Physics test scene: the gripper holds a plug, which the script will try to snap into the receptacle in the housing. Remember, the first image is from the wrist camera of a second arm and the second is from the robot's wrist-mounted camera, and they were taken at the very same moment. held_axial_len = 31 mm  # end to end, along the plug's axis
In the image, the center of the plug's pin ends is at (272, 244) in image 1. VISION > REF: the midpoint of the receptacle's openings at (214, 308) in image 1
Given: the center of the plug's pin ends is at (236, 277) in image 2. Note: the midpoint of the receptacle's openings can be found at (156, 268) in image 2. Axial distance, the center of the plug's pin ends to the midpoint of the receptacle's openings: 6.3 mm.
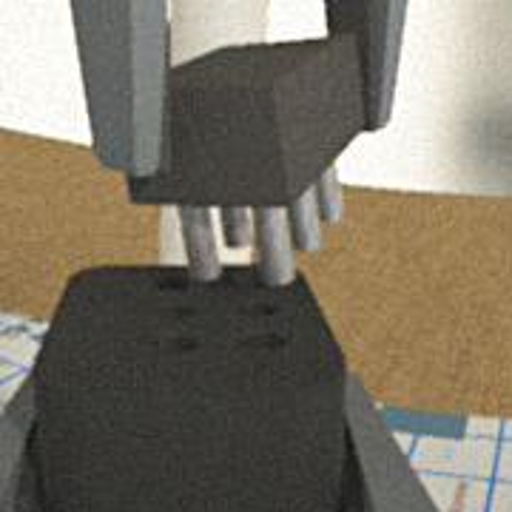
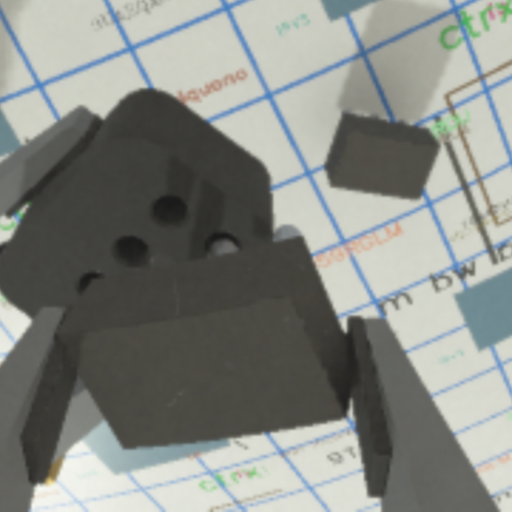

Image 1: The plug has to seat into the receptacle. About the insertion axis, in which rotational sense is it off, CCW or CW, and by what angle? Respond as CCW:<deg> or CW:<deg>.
CW:29
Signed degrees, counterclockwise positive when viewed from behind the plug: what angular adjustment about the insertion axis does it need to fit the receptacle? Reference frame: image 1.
+29
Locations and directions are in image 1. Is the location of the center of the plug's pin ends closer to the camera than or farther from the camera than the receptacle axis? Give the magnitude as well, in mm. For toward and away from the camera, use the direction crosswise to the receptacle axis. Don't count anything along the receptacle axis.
farther, 12 mm
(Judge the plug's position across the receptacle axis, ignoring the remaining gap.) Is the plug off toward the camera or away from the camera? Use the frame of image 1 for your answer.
away from the camera
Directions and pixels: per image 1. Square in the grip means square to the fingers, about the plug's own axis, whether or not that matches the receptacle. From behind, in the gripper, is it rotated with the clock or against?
against
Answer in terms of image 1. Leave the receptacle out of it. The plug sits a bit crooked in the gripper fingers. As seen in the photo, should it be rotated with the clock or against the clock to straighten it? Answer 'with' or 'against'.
with
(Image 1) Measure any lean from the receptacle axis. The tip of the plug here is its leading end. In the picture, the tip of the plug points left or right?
right
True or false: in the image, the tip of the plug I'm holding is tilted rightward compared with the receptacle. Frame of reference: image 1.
True
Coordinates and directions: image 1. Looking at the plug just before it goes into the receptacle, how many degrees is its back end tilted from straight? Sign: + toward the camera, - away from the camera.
+5°
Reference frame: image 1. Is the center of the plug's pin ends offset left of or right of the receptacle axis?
right
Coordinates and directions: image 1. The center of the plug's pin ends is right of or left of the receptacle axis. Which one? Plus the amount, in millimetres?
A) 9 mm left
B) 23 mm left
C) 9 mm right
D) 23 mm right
C
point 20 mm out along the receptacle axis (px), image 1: (212, 181)
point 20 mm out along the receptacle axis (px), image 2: (144, 331)
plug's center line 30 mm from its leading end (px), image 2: (200, 378)
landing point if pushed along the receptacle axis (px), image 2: (236, 258)
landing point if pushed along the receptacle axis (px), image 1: (272, 280)
